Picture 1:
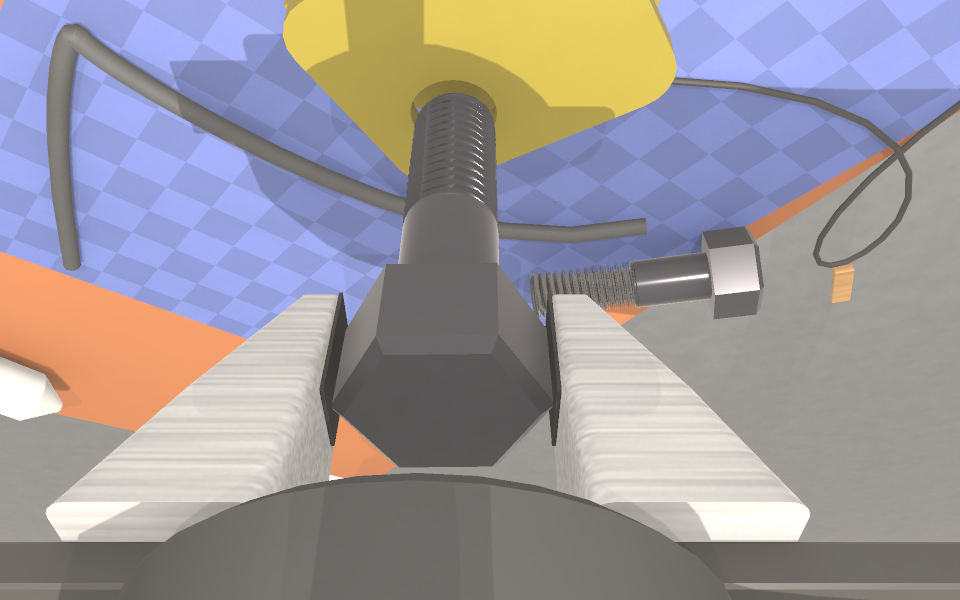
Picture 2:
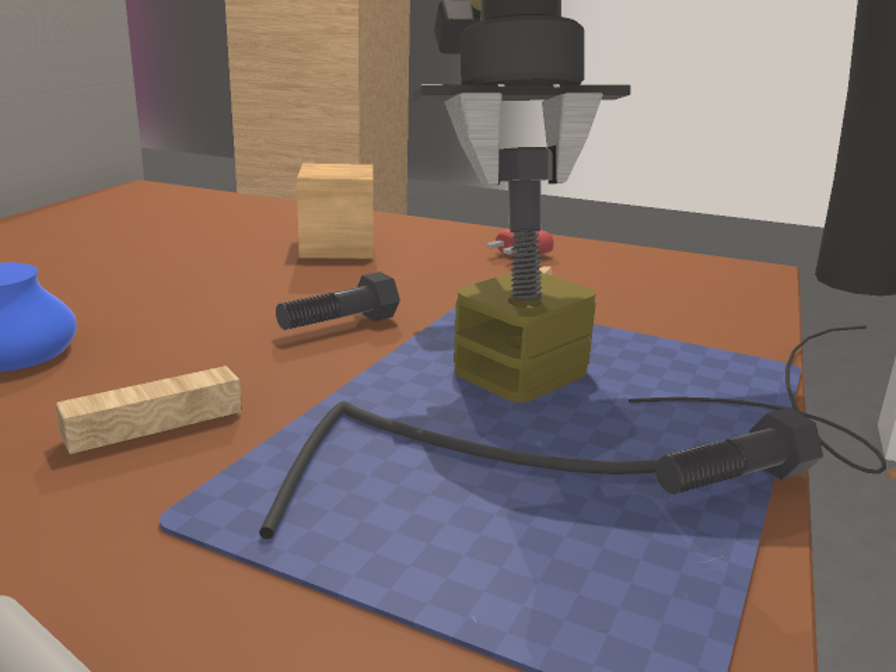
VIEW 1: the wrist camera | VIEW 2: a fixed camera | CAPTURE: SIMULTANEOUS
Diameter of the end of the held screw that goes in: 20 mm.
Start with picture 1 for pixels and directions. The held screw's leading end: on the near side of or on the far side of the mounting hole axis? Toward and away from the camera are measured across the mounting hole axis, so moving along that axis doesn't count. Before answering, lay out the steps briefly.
Picture 1: tip at (455, 128), mounting hole at (453, 114)
Picture 2: tip at (526, 298), mounting hole at (524, 301)
Let g be the gap along the axis, d the offset away from picture 1's camera, and s the offset to the right in picture 1
s ≈ 0.4 mm
In picture 1 it looks 3.3 mm out along the axis: 0.68 g + 0.73 d = 3.3
In picture 2 it looks 1.6 mm out along the axis: 0.94 g - 0.33 d + 0.11 s = 1.6
Solving: g = 2.4 mm, d = 2.2 mm
So: Far side
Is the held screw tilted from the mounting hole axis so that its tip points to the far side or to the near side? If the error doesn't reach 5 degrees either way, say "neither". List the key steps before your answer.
Tip at (455, 128)
50 mm back along its center line: (449, 256)
If it were straight, that would be at (452, 299)
The difference has a component of 36.2 px to the near side
At about 2.85 px/mm, that's 36.2 / 2.85 = 12.7 mm
Its rear end leans asin(12.7 / 50) = 15° that way, so its tip points to the far side
So: Far side
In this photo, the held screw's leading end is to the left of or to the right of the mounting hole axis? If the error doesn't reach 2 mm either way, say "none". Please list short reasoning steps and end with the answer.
Tip at (455, 128), mounting hole at (453, 114)
Gap along the axis ≈ 2.5 mm
Pushed straight in, it lands at (455, 120)
Its miss has a component of 1.8 px right
Scale that way ≈ 4.1 px/mm
Offset = 1.8 / 4.1 = 0.4 mm
So: none
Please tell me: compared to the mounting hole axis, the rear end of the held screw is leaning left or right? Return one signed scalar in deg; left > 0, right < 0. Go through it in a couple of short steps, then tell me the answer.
Tip at (455, 128)
50 mm back along its center line: (449, 256)
If it were straight, that would be at (452, 299)
The difference has a component of 3.7 px left
At about 4.95 px/mm, that's 3.7 / 4.95 = 0.7 mm
Its rear end leans asin(0.7 / 50) = 1° that way, so its tip points right
So: +1
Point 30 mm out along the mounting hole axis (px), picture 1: (451, 209)
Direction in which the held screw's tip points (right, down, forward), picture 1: [0.00, -0.67, 0.75]
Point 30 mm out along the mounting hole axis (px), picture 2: (528, 254)
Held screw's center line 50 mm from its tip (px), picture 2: (525, 216)
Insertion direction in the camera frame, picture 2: [-0.04, 0.92, 0.39]
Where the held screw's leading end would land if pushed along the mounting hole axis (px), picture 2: (526, 302)
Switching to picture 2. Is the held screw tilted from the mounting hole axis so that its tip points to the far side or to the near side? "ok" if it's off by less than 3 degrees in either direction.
Near side
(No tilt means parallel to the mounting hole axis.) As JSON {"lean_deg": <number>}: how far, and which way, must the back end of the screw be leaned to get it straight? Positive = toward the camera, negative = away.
{"lean_deg": 14}
